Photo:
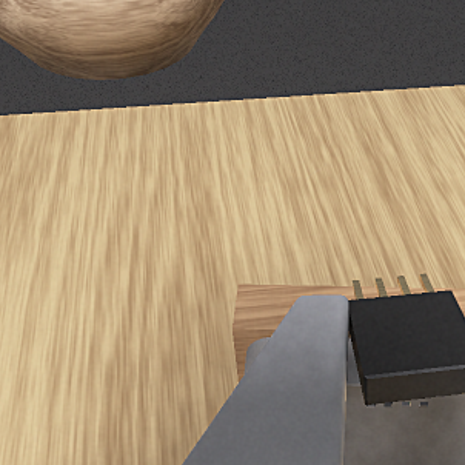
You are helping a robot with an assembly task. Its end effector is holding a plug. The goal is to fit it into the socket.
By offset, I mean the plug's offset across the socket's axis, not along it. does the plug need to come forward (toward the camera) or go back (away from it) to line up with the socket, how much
back, 38.3 mm

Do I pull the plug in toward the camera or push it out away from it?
Push it out away from the camera, 38.3 mm.

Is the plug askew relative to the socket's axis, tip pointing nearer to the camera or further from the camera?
further

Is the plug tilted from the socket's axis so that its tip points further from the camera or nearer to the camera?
further

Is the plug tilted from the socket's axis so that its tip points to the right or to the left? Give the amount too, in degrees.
7.2 degrees left

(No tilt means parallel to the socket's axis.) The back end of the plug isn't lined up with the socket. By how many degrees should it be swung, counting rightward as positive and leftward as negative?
-7.2°

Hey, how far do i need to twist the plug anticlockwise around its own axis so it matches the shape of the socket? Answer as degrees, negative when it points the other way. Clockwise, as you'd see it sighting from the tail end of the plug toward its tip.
-4.1

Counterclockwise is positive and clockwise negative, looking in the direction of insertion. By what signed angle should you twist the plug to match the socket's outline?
-4.1°

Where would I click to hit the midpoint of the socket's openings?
(397, 404)

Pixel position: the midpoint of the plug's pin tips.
(389, 279)

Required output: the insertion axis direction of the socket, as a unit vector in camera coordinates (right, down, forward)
[-0.04, -0.71, 0.70]

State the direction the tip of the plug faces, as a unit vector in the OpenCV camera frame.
[-0.14, -0.49, 0.86]

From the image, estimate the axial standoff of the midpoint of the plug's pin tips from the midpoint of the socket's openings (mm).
2.9

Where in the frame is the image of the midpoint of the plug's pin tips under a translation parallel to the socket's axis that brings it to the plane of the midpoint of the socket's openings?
(388, 266)
